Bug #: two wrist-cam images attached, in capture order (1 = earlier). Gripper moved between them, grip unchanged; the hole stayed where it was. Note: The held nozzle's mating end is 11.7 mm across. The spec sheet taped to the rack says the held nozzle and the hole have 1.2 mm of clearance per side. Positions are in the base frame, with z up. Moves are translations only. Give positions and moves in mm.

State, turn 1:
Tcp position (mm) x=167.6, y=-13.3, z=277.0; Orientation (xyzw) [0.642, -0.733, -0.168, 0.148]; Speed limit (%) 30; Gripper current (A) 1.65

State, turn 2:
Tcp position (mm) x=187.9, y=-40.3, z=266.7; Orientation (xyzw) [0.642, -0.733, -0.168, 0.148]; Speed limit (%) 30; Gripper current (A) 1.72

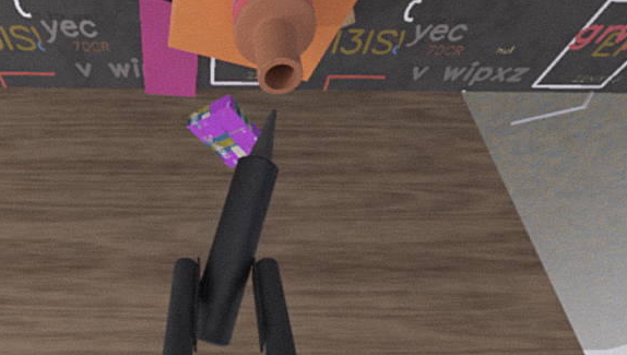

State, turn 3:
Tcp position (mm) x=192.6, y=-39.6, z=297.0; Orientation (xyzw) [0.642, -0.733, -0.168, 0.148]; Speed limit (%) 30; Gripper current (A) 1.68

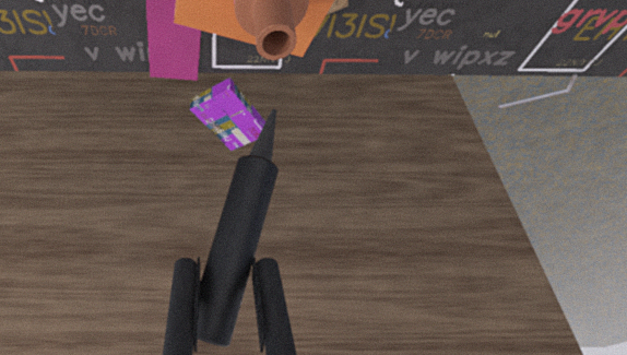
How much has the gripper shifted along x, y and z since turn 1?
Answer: x=25.0, y=-26.3, z=20.0

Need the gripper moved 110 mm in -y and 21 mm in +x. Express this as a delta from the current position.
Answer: x=21.0, y=-110.0, z=0.0
